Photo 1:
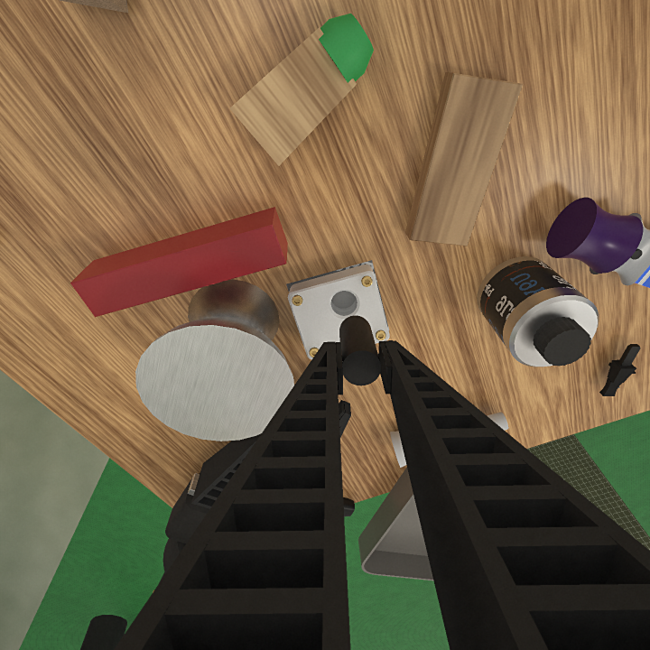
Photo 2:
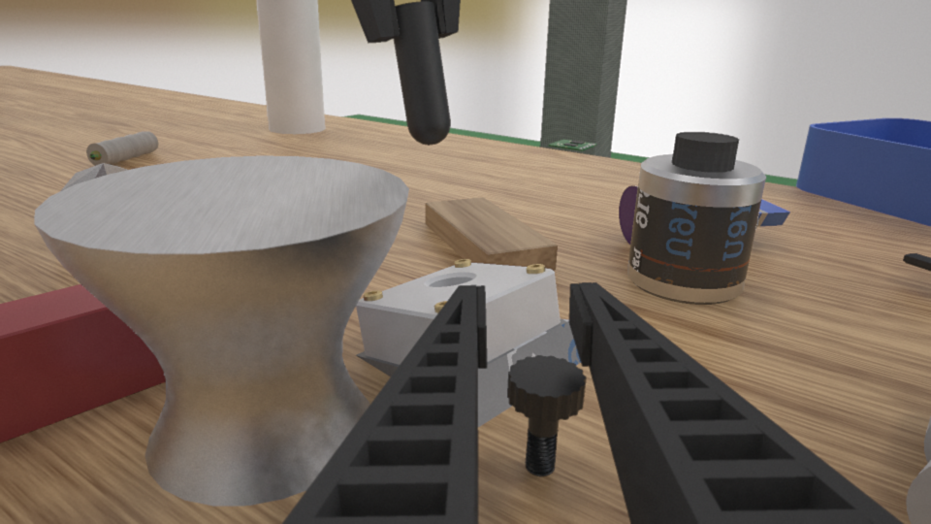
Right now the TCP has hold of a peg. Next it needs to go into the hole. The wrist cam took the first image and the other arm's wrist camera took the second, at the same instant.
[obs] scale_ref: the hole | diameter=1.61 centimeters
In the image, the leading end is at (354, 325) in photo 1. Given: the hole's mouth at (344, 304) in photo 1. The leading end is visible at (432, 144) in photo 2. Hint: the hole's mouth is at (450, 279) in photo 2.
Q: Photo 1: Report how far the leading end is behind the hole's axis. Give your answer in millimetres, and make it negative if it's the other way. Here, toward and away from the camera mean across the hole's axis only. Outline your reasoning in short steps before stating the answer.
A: Photo 1: leading end at (354, 325), hole at (344, 304)
Photo 2: leading end at (432, 144), hole at (450, 279)
Let g be the gap along the axis, d the offset away from photo 1's camera, and s the offset to the right in photo 1
s ≈ 3.7 mm
In photo 1 it looks 11.1 mm out along the axis: 0.31 g + 0.95 d - 0.02 s = 11.1
In photo 2 it looks 47.1 mm out along the axis: 0.97 g - 0.2 d + 0.13 s = 47.1
Solving: g = 47.3 mm, d = -3.7 mm
Answer: -3.7
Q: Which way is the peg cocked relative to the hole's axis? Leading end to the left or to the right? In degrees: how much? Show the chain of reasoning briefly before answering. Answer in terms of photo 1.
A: Leading end at (354, 325)
30 mm back along its center line: (358, 351)
If it were straight, that would be at (358, 351)
The difference has a component of 0.0 px to the right
At about 2.38 px/mm, that's 0.0 / 2.38 = 0.0 mm
Its tail end leans asin(0.0 / 30) = 0° that way
Answer: 0 degrees
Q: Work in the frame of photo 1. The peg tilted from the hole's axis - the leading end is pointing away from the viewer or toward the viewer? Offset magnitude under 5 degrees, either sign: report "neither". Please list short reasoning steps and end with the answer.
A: Leading end at (354, 325)
30 mm back along its center line: (358, 351)
If it were straight, that would be at (358, 351)
The difference has a component of 0.0 px toward the viewer
At about 2.15 px/mm, that's 0.0 / 2.15 = 0.0 mm
Its tail end leans asin(0.0 / 30) = 0° that way
Answer: neither
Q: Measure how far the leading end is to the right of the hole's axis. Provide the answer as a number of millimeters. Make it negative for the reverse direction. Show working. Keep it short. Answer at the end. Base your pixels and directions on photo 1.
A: Leading end at (354, 325), hole at (344, 304)
Gap along the axis ≈ 47.2 mm
Pushed straight in, it lands at (349, 297)
Its miss has a component of 6.2 px to the right
Scale that way ≈ 1.66 px/mm
Offset = 6.2 / 1.66 = 3.7 mm
Answer: 3.7
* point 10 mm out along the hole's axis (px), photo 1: (344, 309)
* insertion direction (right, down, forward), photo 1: [0.01, -0.36, 0.93]
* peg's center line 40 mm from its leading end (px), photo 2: (413, 24)
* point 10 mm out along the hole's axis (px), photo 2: (446, 252)
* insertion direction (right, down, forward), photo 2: [0.14, 0.97, 0.21]
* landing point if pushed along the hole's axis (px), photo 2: (452, 275)
